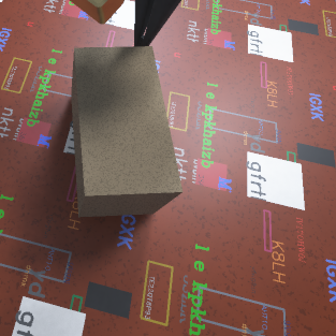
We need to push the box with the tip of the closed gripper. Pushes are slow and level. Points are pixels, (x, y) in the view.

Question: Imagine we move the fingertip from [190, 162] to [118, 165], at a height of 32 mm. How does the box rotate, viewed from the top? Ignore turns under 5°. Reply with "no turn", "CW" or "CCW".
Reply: CW
